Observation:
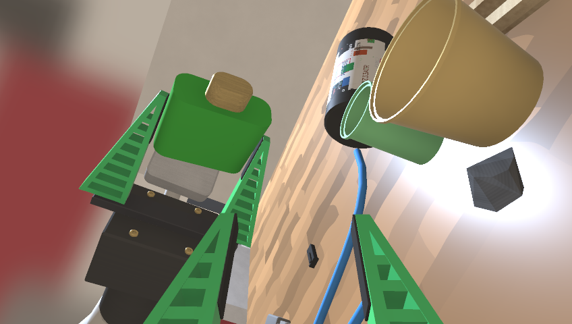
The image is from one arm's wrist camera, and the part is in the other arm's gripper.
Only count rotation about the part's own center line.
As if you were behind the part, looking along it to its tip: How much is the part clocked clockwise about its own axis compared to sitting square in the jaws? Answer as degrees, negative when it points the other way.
10
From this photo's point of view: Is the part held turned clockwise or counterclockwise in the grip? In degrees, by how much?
10° counterclockwise
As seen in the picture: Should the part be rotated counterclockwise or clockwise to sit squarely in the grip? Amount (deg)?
10° clockwise
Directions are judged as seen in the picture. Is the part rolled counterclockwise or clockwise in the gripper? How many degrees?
10° counterclockwise
